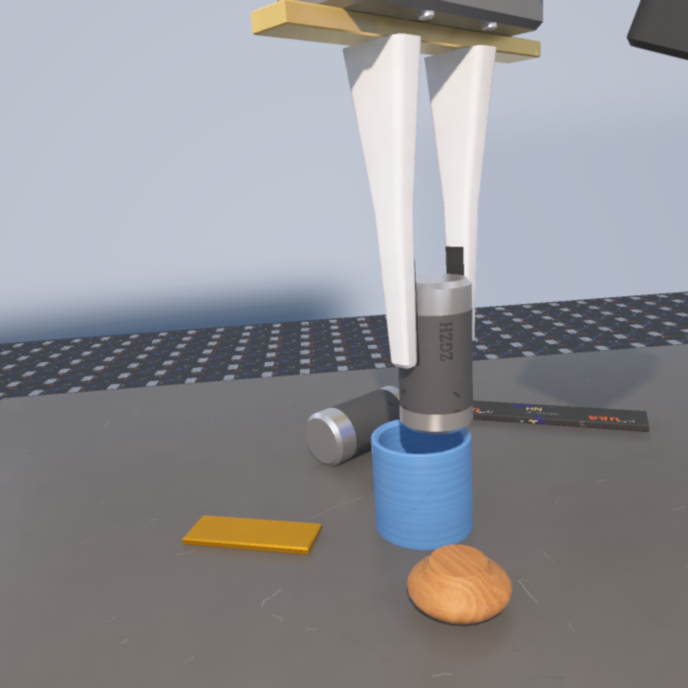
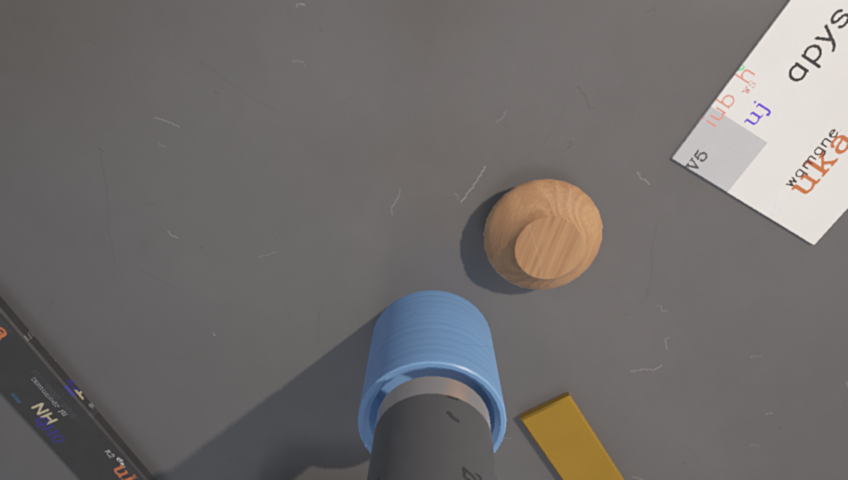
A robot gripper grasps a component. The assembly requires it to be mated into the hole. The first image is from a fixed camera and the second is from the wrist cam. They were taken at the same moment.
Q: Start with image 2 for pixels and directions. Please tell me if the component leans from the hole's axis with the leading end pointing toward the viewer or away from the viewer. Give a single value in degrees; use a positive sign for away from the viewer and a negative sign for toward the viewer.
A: 0

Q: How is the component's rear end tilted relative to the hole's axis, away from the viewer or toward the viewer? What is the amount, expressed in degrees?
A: 0°

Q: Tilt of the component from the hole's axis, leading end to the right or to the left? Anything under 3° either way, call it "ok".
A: ok

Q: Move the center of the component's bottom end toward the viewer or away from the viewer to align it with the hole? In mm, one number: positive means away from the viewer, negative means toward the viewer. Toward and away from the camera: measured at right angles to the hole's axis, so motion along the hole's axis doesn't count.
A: 8.2

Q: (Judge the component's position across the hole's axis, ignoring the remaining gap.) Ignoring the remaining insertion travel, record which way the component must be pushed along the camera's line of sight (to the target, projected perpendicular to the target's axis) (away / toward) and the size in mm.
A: Away, 8.2 mm

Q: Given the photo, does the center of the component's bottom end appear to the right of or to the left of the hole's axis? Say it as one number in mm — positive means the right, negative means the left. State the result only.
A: 0.3
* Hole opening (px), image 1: [420, 434]
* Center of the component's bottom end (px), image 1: [436, 423]
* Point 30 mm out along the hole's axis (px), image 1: [417, 362]
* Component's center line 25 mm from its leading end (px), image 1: [434, 360]
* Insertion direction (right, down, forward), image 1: [0.06, 0.97, 0.25]
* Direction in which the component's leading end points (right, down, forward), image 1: [0.05, 0.97, 0.24]
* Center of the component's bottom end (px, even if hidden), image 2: [433, 417]
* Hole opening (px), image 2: [431, 424]
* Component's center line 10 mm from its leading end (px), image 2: [432, 447]
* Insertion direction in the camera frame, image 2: [0.01, -0.38, 0.93]
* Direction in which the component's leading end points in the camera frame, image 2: [0.03, -0.38, 0.93]
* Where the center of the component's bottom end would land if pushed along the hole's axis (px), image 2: [433, 399]
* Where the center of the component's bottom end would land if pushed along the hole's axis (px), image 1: [436, 439]

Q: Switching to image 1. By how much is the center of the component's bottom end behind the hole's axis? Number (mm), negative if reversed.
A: -5.4

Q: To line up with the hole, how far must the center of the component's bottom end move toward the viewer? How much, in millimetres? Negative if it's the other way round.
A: -5.4
